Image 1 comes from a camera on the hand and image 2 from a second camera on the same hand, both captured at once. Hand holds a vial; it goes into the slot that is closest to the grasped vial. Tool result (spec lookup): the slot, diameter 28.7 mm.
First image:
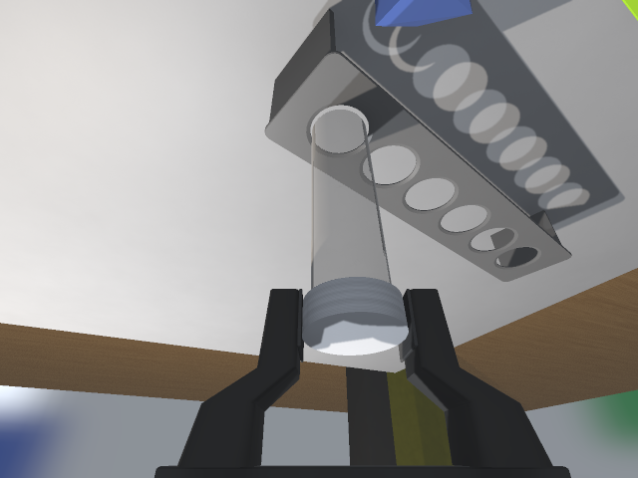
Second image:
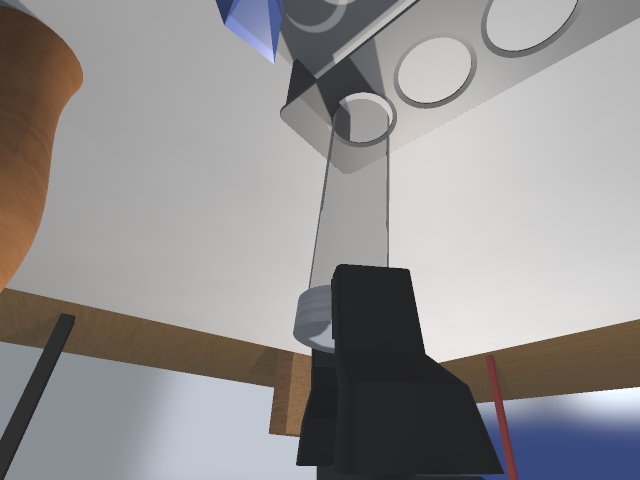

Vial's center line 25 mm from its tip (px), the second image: [358, 159]
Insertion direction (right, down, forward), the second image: [0.06, -0.84, 0.54]
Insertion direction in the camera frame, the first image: [0.00, -0.81, 0.58]
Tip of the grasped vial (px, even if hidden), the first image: [338, 133]
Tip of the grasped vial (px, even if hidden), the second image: [361, 122]
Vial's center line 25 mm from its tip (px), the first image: [341, 166]
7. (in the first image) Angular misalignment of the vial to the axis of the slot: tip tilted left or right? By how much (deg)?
1° left
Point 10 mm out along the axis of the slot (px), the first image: [340, 145]
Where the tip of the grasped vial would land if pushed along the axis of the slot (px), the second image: [361, 121]
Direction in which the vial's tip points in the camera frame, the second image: [0.11, -0.83, 0.55]
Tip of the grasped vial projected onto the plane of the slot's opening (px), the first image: [338, 131]
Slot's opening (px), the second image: [361, 120]
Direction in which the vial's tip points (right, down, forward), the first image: [-0.01, -0.78, 0.63]
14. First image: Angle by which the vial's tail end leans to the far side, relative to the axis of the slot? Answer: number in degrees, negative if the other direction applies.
-3
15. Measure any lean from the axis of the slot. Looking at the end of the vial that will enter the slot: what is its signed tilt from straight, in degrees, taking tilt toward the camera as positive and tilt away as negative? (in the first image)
-3°
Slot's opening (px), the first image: [339, 132]
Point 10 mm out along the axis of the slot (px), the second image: [361, 135]
